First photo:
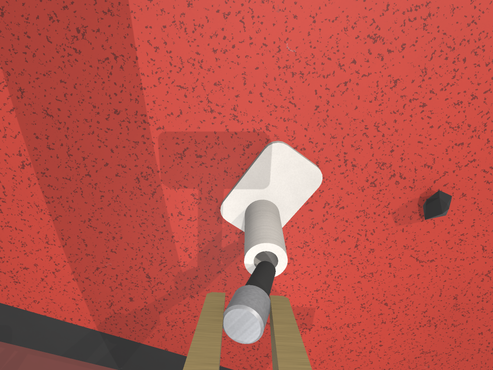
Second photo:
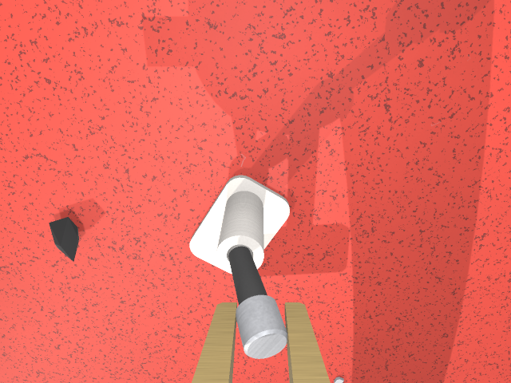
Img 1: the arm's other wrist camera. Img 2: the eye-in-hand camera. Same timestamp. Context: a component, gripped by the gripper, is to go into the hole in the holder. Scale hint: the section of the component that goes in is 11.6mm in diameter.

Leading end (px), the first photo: (265, 270)
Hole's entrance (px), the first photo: (265, 261)
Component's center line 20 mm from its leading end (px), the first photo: (257, 290)
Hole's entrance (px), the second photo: (240, 255)
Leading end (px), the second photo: (239, 254)
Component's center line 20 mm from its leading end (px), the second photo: (249, 289)
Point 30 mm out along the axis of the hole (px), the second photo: (236, 301)
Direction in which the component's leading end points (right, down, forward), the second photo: [-0.26, -0.56, 0.79]
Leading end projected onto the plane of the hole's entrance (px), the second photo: (239, 250)
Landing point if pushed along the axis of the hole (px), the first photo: (265, 266)

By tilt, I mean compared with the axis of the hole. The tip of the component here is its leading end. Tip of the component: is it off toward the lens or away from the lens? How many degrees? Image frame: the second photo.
Toward the lens, 9°

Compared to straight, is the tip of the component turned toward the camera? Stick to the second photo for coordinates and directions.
Yes

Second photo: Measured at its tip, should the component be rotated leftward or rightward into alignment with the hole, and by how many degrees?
Rightward, 16°

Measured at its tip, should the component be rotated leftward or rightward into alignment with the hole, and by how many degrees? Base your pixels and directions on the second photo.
Rightward, 16°

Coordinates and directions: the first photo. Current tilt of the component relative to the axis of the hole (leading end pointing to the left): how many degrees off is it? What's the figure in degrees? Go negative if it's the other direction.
-13

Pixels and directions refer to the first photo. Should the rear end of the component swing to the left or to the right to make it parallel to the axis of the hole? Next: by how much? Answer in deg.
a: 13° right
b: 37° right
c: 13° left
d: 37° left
a
